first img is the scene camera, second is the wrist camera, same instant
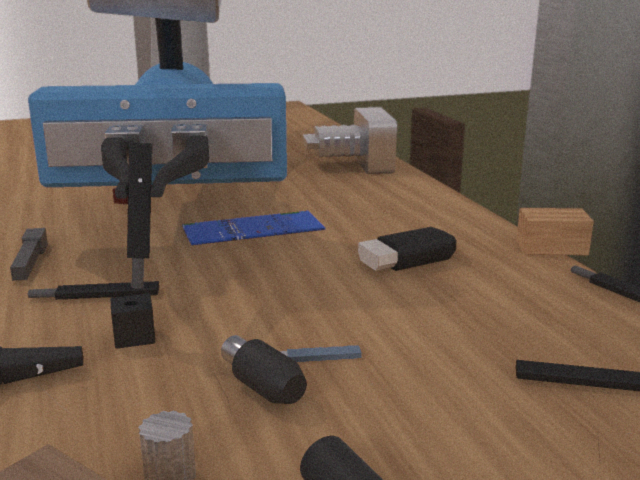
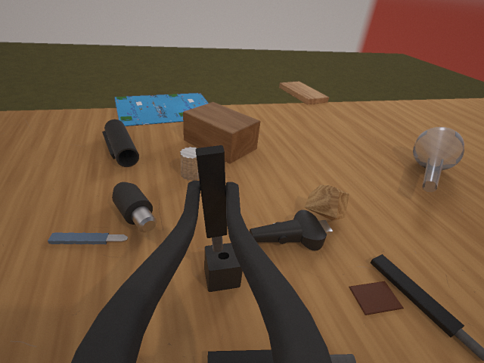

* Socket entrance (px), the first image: (131, 303)
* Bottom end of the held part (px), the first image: (137, 287)
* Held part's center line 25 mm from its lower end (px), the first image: (138, 229)
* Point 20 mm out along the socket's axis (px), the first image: (126, 260)
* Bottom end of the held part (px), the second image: (217, 248)
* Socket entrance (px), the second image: (223, 255)
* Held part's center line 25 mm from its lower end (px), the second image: (215, 217)
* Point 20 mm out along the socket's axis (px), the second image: (225, 226)
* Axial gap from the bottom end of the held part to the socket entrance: 7 mm
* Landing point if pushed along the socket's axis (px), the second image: (217, 258)
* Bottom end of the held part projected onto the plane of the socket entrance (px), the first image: (138, 301)
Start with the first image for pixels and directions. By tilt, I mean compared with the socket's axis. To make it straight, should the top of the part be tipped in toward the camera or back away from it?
It should be tipped 10 degrees in toward the camera.
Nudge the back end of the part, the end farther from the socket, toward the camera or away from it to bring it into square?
Toward the camera
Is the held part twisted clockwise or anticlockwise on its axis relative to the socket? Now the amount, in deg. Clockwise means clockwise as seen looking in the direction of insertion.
Hard to tell from this view: somewhere between 22° clockwise and 8° anticlockwise. A closer look or another angle would help.
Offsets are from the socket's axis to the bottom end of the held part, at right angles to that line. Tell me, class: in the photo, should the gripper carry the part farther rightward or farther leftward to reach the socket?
It should carry it farther leftward.
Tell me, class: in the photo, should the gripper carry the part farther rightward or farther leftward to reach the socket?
It should carry it farther leftward.
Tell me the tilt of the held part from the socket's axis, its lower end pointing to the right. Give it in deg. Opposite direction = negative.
-6
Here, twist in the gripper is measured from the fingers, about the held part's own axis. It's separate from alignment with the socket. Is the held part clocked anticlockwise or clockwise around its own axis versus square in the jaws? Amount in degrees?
Unclear from this view: somewhere between 9° clockwise and 21° anticlockwise. A closer look or another angle would help.
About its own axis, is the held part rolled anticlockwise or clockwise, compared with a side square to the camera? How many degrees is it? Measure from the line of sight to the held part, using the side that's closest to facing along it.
Hard to tell from this view: somewhere between 8° clockwise and 32° anticlockwise. I'd look again from closer, or from another side.
